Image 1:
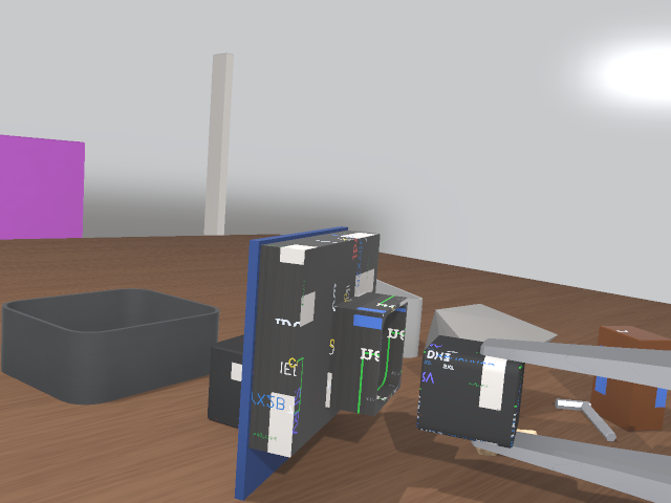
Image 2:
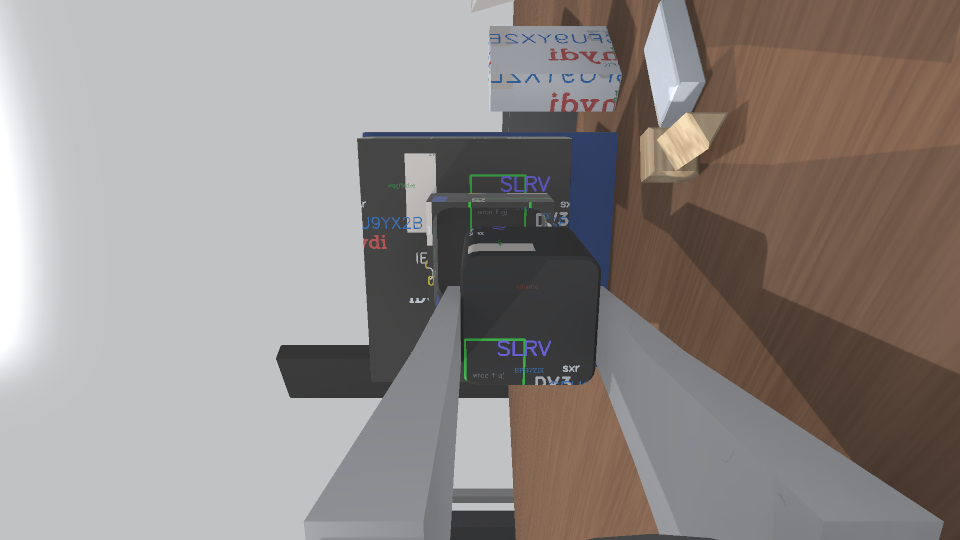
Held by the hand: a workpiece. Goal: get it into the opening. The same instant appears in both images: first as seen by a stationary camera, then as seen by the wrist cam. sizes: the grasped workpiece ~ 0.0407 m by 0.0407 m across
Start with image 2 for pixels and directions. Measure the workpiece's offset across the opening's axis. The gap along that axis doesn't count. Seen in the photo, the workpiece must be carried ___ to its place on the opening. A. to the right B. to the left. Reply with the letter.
B
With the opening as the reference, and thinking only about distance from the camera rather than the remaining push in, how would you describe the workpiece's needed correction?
Closer to the camera
